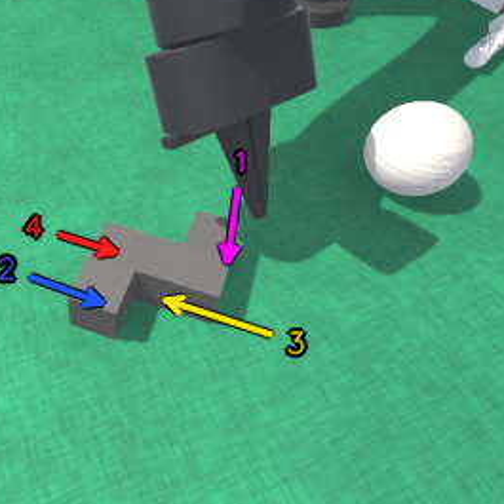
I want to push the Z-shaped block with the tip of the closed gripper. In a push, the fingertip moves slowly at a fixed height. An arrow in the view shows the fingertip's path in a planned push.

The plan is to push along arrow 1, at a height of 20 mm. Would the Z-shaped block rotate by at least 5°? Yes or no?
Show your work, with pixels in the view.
The push goes from [237, 189] to [227, 261].
In the view, it goes mostly down.
The center of mass is at [157, 272]. Projected to the push's height, it's at [158, 267].
The push's line passes right of the center of mass.
Pushing down, right of the center of mass, turns it clockwise.
Answer: Yes
